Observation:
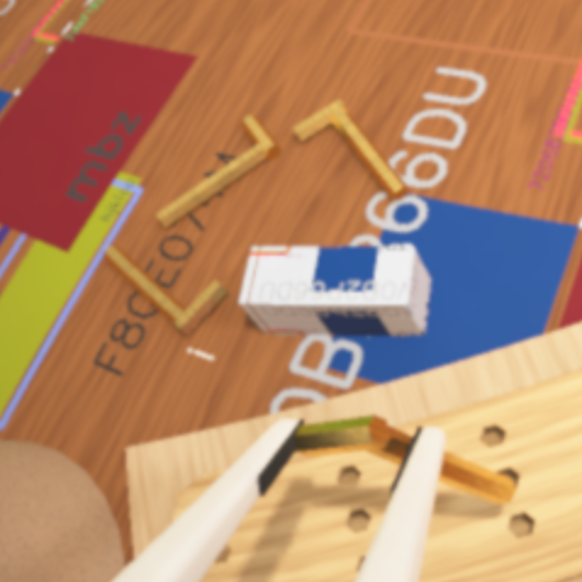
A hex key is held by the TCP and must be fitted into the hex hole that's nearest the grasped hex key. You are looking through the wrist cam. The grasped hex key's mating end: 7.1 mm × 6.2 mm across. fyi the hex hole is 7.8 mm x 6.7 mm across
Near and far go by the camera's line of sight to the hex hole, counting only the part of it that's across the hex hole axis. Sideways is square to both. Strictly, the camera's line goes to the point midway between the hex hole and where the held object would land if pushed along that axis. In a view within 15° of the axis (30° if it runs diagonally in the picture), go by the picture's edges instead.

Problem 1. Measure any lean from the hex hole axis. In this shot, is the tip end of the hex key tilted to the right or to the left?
It's tilted to the right.
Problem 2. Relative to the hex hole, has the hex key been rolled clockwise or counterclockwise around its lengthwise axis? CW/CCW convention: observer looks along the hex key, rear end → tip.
clockwise
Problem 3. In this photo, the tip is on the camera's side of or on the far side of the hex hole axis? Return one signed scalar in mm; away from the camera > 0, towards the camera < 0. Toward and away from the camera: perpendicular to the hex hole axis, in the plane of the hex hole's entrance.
+2.2
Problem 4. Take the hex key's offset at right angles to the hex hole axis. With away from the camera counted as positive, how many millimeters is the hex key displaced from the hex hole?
2.2 mm
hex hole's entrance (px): (521, 524)
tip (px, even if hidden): (505, 491)
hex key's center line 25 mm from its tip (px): (442, 466)
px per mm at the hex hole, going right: 3.8
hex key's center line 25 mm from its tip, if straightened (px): (481, 459)
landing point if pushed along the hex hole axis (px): (522, 514)
